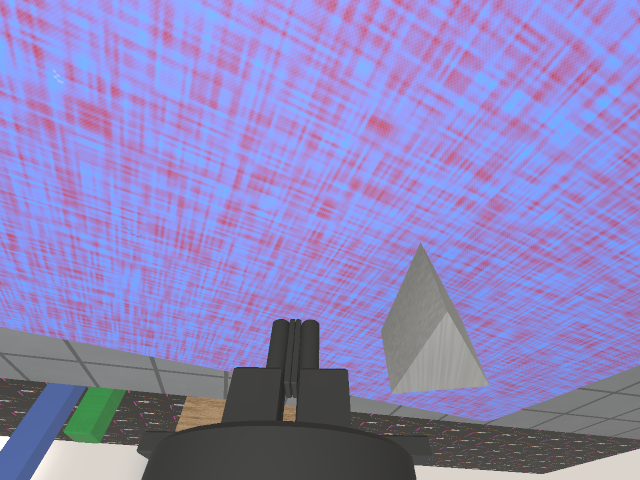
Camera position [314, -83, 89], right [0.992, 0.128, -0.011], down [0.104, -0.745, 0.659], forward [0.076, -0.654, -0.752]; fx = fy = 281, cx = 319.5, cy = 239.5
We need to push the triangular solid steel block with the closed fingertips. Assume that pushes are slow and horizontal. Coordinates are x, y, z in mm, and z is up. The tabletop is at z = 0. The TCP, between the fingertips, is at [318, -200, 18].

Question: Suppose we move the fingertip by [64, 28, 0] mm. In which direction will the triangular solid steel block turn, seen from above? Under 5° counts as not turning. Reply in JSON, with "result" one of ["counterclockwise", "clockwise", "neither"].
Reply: {"result": "clockwise"}

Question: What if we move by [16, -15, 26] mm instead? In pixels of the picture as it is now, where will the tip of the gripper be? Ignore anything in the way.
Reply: [325, 402]

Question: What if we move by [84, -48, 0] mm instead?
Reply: [431, 382]

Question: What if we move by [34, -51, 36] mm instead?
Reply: [352, 454]

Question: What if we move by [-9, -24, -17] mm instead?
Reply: [279, 322]
